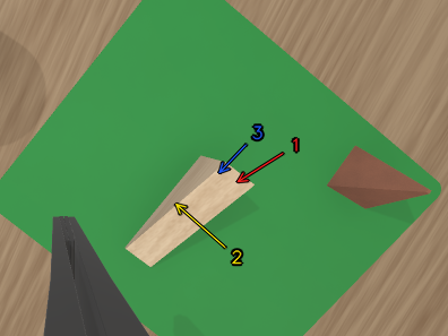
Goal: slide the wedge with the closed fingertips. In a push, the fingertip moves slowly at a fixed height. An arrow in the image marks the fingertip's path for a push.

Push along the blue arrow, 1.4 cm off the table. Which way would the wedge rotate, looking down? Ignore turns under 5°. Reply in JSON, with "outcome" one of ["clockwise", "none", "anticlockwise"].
{"outcome": "none"}
